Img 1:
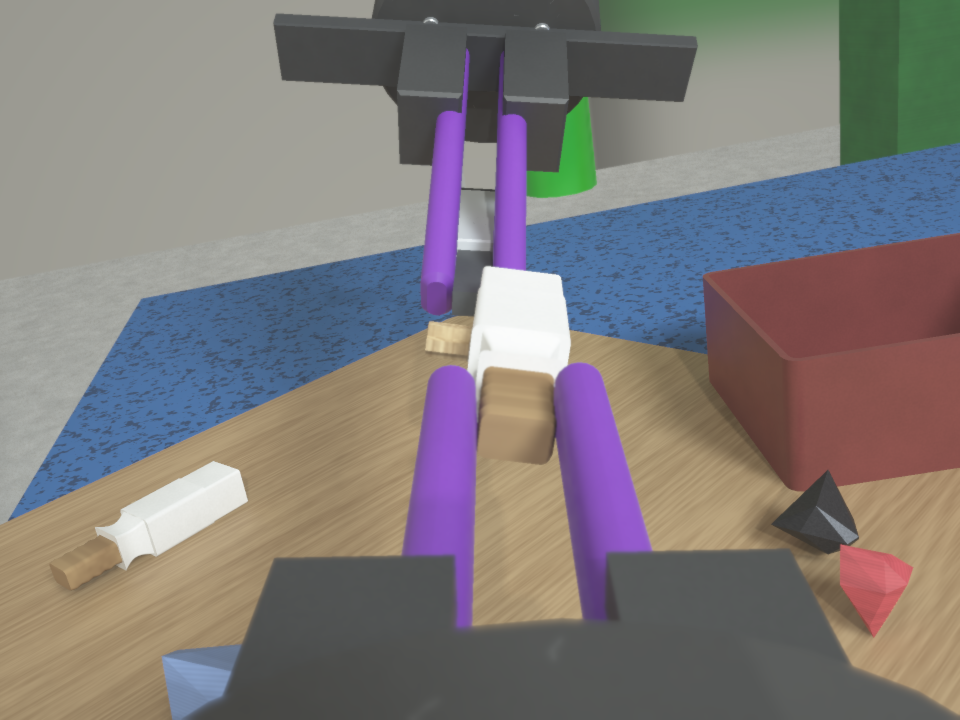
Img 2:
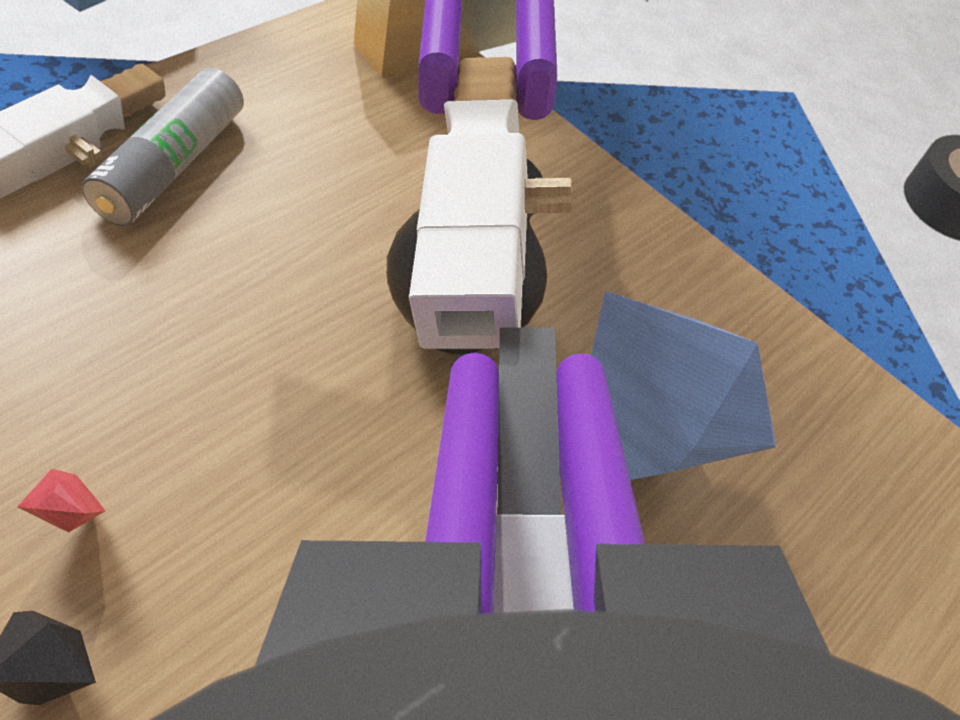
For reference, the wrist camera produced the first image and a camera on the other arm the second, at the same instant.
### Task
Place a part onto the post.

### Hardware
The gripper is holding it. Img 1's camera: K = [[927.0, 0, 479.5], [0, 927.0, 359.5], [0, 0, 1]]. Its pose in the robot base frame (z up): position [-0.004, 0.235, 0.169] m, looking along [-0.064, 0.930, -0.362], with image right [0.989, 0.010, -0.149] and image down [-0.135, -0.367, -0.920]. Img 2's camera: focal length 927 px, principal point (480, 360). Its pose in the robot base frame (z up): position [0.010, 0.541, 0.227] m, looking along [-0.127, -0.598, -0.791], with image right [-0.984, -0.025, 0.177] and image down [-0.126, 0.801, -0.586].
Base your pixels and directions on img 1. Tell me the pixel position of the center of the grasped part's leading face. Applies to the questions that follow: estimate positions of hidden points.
(518, 300)

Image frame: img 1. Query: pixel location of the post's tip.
(472, 304)

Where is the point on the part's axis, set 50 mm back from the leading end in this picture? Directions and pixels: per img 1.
(516, 386)

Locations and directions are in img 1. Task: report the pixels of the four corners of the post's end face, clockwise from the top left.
(452, 291), (493, 293), (491, 317), (451, 315)

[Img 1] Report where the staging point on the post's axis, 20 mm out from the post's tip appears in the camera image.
(470, 334)

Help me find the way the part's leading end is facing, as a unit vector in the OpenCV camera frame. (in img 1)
[0.04, -0.37, 0.93]

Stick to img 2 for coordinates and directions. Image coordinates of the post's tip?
(527, 338)

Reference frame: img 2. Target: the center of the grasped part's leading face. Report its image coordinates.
(465, 323)

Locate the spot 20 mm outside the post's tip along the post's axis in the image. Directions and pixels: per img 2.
(526, 254)

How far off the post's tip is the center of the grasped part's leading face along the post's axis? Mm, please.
1.6 mm

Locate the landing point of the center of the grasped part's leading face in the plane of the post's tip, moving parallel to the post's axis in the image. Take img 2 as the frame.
(465, 330)

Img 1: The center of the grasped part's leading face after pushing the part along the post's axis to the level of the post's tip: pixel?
(518, 298)

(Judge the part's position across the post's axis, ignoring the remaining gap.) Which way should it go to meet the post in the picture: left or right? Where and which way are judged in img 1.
Left

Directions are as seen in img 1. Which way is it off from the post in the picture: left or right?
Right

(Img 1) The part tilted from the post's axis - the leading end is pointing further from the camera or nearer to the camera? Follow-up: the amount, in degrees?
0°

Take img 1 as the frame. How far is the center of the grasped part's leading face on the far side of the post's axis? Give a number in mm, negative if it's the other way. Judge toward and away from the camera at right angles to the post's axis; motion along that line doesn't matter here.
-1.3

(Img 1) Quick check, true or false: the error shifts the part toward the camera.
True

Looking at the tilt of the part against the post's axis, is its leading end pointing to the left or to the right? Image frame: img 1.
right

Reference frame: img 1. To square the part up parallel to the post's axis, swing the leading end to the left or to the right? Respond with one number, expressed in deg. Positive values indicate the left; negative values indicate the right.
2

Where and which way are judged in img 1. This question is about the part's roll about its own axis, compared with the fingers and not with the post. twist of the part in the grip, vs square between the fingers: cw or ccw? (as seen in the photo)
cw

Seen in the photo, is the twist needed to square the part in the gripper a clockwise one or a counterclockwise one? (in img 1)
It's a counterclockwise twist.

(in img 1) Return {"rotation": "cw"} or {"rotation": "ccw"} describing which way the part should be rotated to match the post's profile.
{"rotation": "ccw"}

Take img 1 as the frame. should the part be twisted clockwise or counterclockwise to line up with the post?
counterclockwise
